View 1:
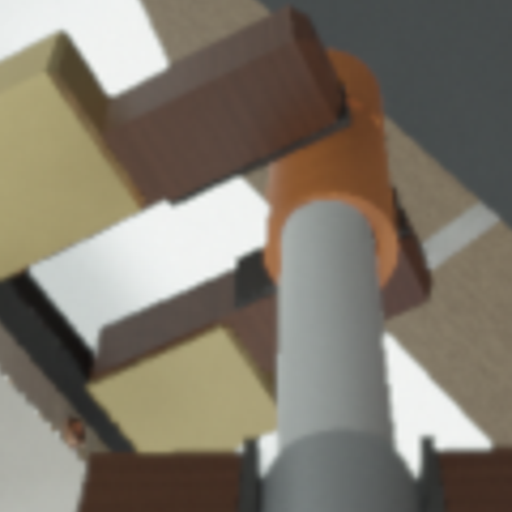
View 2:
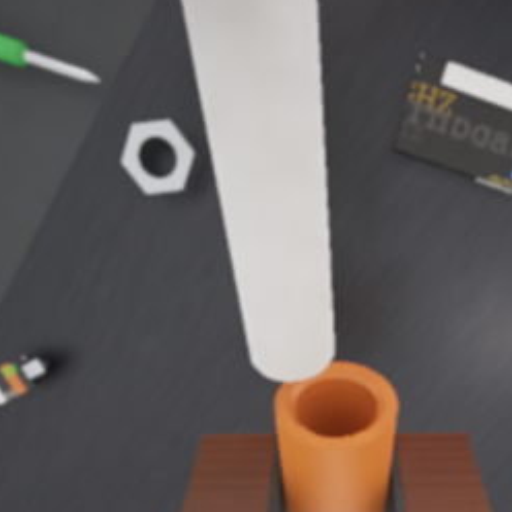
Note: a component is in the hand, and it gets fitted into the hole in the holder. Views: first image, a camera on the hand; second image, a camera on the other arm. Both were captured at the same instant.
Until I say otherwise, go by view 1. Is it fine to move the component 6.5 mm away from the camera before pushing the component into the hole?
No. Swing the component's tail end 3° away from the camera, pivoting on its tip. Then make that move, and guide it straight in.
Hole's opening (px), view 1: (330, 252)
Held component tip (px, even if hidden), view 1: (327, 237)
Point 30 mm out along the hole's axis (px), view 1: (333, 399)
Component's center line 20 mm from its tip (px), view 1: (331, 328)
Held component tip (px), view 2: (293, 357)
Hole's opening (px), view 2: (336, 401)
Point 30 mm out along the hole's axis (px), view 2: (336, 201)
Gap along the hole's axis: 6.6 mm
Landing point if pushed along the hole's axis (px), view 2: (296, 391)
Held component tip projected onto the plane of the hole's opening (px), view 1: (327, 210)
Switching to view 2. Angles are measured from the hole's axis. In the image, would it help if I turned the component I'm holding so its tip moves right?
No
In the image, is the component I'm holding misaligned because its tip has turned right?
Yes
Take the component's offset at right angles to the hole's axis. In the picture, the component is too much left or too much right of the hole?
Too much left
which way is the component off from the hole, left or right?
left
